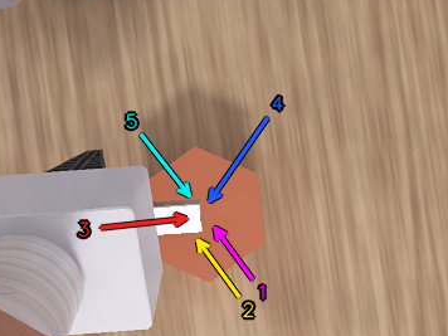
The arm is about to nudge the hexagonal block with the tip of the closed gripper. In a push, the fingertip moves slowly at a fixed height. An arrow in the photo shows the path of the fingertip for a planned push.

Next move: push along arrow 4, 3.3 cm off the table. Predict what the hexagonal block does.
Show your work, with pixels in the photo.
The push goes from (266, 118) to (210, 200).
In the photo, it goes mostly down.
The center of mass is at (204, 214).
The push's line passes through the center of mass.
Pushing down, through the center of mass, slides it with almost no turn.
Answer: It slides along with almost no turn.
